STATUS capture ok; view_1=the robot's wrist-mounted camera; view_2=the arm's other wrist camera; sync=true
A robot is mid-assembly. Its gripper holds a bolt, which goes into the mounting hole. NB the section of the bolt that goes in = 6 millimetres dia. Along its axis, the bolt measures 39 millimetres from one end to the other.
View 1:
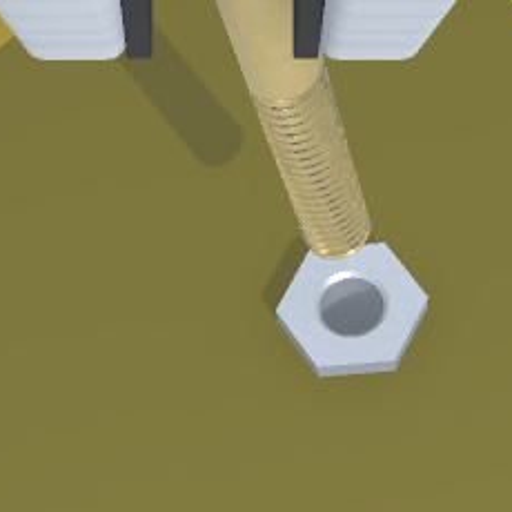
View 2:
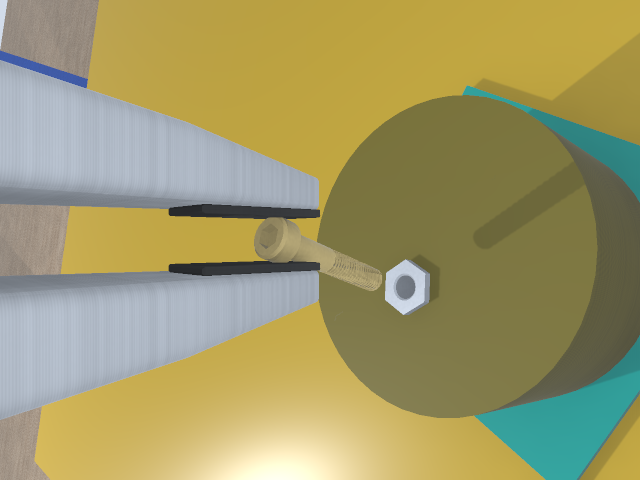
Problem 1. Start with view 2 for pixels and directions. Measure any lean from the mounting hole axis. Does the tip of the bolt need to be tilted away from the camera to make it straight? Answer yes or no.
no
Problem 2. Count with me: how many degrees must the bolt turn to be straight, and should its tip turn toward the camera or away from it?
5.1 degrees, toward the camera.
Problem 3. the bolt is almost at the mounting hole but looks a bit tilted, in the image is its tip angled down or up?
its tip is angled down.
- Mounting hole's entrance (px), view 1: (351, 304)
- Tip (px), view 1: (338, 233)
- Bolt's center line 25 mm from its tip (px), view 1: (267, 17)
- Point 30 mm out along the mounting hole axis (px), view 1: (346, 110)
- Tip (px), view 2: (373, 280)
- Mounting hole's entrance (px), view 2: (404, 286)
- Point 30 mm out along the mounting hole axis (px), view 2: (327, 279)
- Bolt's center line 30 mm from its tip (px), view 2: (296, 247)
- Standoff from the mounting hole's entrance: 13.4 mm
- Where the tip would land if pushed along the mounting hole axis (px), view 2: (404, 283)
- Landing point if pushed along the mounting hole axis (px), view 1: (341, 305)
